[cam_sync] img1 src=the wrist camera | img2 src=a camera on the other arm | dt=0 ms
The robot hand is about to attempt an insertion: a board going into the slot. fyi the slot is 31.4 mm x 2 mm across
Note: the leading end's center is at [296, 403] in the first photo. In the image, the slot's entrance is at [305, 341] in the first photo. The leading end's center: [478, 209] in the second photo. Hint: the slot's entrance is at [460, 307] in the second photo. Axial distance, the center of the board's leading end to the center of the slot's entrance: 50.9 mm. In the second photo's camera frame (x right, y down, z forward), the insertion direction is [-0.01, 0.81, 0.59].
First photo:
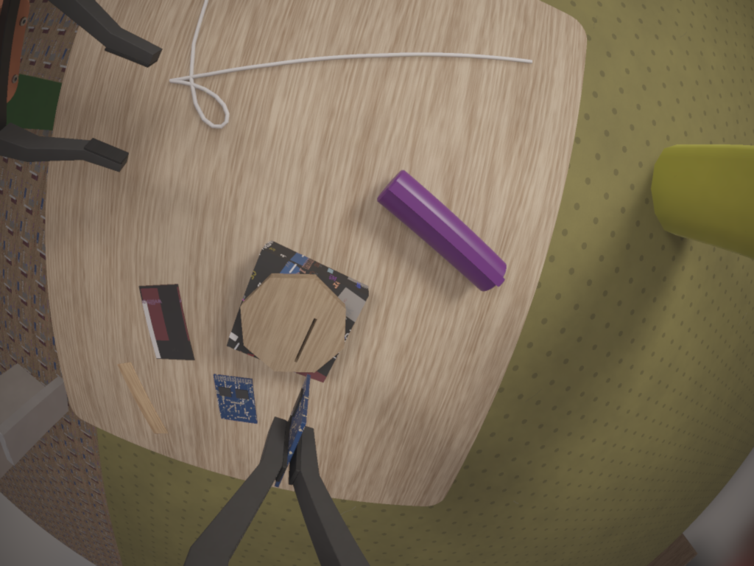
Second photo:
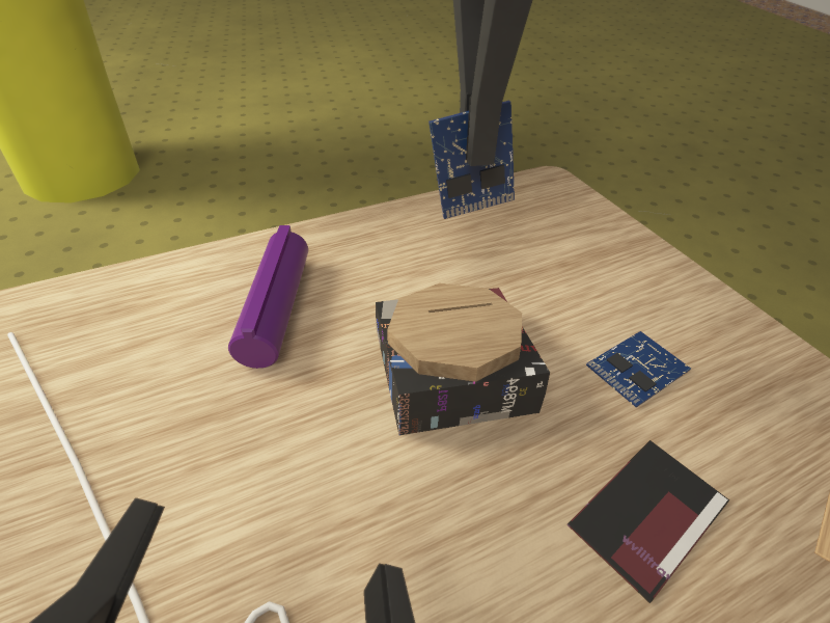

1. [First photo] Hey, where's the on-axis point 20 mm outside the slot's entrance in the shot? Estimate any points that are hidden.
[303, 359]

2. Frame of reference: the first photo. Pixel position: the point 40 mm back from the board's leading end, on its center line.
[289, 453]

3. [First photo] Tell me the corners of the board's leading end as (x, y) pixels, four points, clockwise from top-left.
[307, 373], [310, 375], [287, 429], [284, 428]

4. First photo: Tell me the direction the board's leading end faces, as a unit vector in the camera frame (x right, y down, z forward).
[-0.15, -0.12, 0.98]

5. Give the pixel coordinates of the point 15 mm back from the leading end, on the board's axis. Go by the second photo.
[476, 177]

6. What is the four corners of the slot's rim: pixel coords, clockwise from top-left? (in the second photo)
[428, 310], [491, 302], [492, 305], [429, 312]

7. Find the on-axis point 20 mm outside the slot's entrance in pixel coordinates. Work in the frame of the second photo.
[463, 272]

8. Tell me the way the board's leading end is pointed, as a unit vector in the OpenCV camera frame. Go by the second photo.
[0.16, 0.72, 0.68]

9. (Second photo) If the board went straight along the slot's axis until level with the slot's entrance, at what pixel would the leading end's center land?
[470, 306]

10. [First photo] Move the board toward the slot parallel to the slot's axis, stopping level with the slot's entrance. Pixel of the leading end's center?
[301, 347]

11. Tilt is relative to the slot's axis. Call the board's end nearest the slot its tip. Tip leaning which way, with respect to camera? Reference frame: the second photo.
Away from the camera.

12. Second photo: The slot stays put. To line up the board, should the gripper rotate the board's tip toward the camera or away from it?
Rotate the tip 8.6° toward the camera.

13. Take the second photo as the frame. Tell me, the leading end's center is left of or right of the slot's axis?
right

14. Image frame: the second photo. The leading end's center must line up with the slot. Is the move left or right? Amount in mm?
left, 4.7 mm

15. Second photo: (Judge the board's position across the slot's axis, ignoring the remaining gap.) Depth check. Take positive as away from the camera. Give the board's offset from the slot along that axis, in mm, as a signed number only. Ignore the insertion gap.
+1.6

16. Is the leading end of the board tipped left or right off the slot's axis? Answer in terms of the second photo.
right
